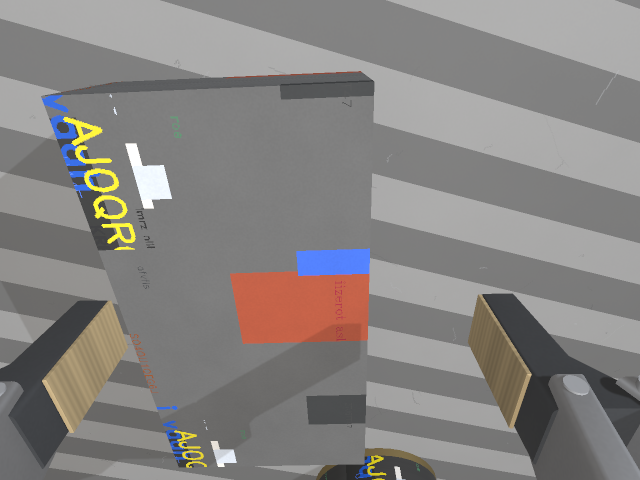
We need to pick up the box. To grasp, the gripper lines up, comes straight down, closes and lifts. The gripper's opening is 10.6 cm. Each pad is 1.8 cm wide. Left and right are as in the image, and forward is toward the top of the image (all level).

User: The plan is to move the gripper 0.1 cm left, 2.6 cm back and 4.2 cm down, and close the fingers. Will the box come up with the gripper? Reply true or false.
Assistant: false

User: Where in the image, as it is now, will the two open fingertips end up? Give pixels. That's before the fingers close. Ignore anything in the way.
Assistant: (179, 304) and (423, 300)

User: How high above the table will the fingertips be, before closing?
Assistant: 2.0 cm
